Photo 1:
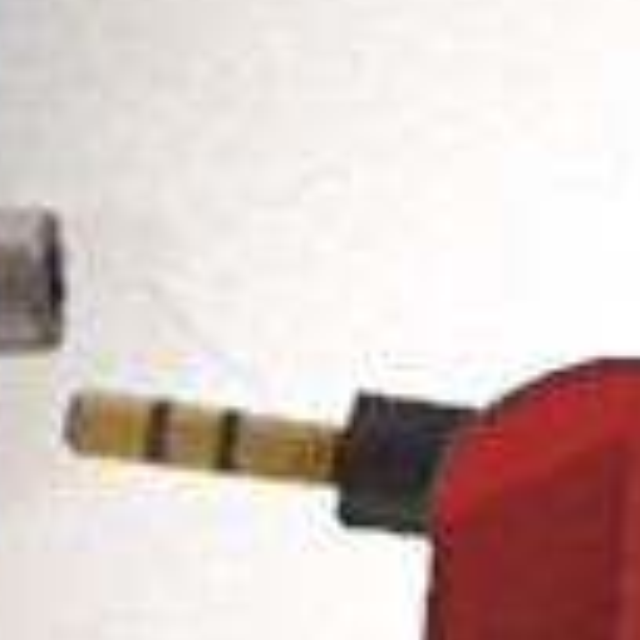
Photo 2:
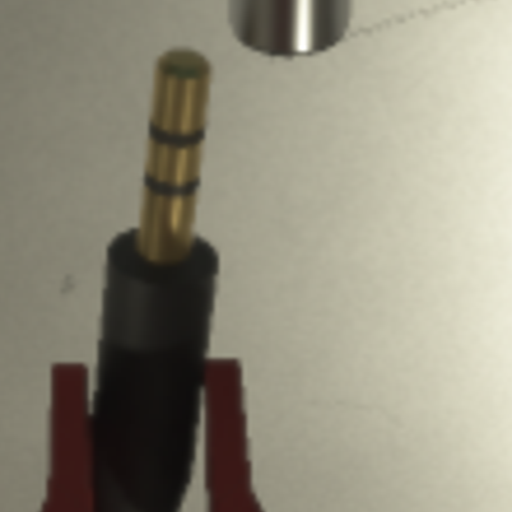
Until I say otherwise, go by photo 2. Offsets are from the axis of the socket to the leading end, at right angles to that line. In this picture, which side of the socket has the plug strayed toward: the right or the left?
It has strayed toward the left.
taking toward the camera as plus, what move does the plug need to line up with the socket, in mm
-3.1 mm
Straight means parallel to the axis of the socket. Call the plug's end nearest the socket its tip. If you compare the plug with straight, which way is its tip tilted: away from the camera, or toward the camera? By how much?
Away from the camera, 7 degrees
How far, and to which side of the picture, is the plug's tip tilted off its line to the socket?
6° to the right
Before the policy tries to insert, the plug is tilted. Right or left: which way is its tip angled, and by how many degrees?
Right, 6 degrees
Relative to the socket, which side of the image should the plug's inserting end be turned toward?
Left
